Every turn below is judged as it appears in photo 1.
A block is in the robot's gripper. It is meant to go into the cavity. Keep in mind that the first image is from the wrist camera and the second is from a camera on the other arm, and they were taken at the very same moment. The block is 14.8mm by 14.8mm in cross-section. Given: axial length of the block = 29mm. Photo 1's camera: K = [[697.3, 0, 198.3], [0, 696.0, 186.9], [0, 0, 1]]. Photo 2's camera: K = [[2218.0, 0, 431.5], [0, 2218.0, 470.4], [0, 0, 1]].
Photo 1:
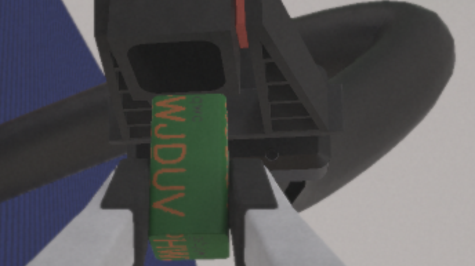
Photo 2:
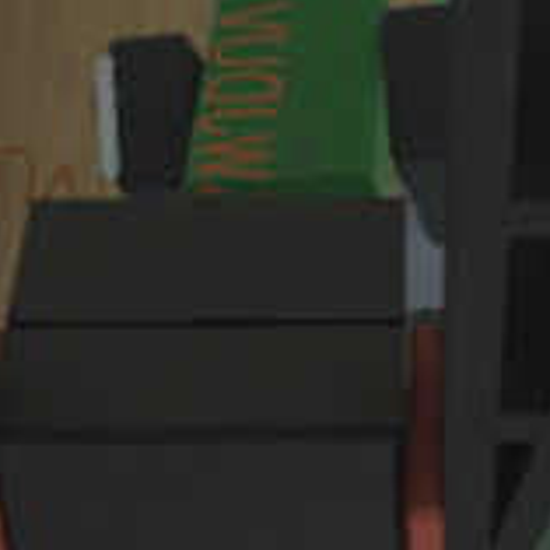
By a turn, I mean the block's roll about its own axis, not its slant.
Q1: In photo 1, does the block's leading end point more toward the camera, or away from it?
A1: away
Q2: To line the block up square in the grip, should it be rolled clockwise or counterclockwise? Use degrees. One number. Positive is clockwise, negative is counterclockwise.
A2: 4
